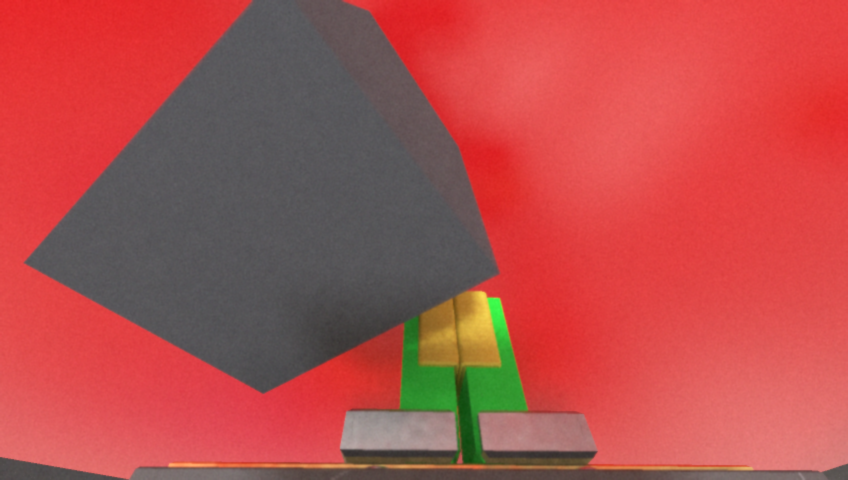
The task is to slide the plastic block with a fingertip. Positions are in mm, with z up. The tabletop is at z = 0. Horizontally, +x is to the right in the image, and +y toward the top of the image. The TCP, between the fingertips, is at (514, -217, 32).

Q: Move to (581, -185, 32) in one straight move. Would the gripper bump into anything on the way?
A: No.

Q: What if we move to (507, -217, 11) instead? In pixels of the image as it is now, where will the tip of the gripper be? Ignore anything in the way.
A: (427, 272)

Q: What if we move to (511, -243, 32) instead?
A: (437, 362)

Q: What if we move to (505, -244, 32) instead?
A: (423, 364)

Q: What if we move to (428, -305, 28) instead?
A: (265, 433)

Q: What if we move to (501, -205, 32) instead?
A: (409, 285)

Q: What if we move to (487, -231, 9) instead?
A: (377, 295)

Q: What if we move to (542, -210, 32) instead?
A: (540, 296)
